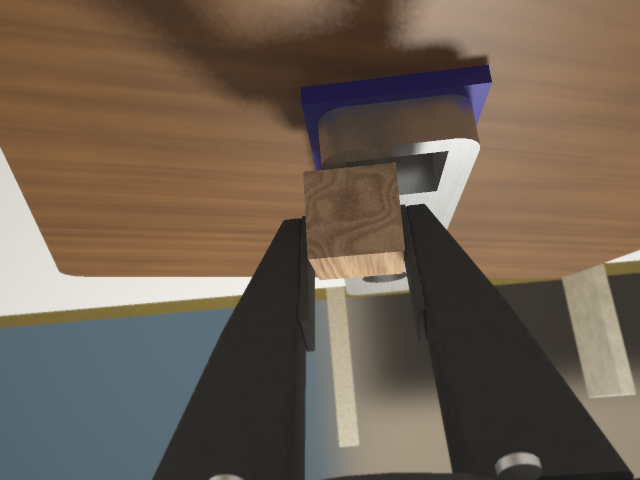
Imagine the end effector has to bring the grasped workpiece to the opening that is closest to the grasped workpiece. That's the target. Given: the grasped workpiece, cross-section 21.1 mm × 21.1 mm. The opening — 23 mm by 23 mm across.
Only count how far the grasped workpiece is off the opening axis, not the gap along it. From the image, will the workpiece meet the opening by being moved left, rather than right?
No
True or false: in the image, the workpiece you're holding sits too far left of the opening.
True
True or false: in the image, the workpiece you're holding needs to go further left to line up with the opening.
False
